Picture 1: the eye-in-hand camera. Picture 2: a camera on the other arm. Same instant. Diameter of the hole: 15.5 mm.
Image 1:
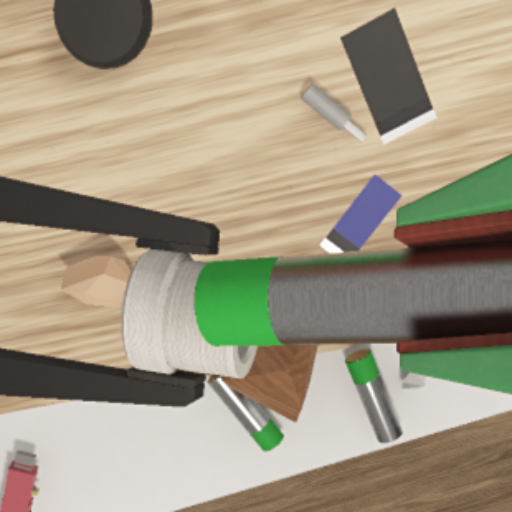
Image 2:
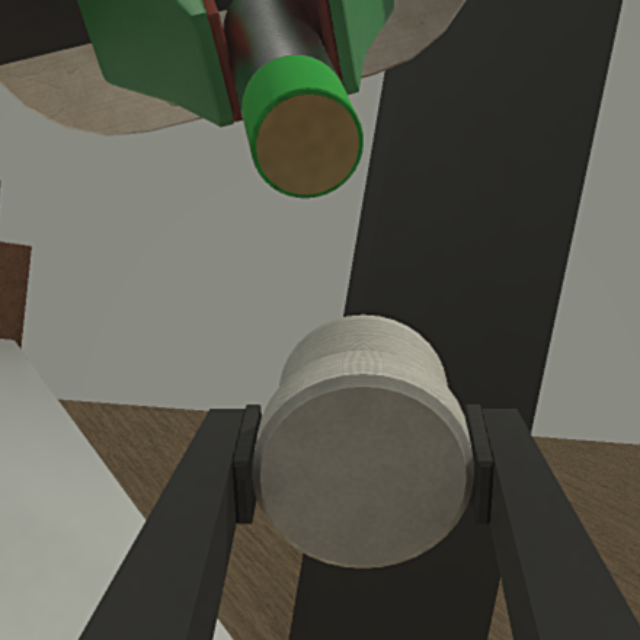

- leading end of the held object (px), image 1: (213, 304)
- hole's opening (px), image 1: (249, 323)
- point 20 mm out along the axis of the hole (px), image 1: (343, 337)
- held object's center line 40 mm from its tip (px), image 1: (453, 293)
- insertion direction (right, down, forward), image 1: [-0.95, -0.17, 0.26]
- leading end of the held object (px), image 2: (308, 146)
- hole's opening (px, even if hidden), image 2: (363, 394)
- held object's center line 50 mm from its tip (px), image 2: (266, 30)
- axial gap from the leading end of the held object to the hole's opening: 1.7 mm
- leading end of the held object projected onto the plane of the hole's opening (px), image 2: (307, 148)
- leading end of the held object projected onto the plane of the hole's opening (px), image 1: (203, 302)
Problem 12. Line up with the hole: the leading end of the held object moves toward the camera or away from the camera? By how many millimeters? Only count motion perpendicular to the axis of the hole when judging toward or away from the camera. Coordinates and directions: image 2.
away, 32.7 mm
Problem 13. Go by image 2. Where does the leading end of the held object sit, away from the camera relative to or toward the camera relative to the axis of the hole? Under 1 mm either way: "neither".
toward
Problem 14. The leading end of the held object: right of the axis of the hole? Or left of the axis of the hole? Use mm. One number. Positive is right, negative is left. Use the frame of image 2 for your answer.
-9.6
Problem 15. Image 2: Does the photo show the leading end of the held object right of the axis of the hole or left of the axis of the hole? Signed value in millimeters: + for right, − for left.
-9.6
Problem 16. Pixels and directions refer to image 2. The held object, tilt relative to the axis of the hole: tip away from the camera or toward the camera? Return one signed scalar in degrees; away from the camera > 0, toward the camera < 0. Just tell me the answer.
10
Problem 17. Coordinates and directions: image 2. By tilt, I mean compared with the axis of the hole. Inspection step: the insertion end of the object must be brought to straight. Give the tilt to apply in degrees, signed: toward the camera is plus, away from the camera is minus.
10°
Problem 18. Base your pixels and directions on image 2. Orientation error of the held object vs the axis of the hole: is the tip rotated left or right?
right
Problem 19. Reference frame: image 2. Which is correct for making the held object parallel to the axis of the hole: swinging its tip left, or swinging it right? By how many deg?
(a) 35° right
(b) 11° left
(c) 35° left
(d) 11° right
b
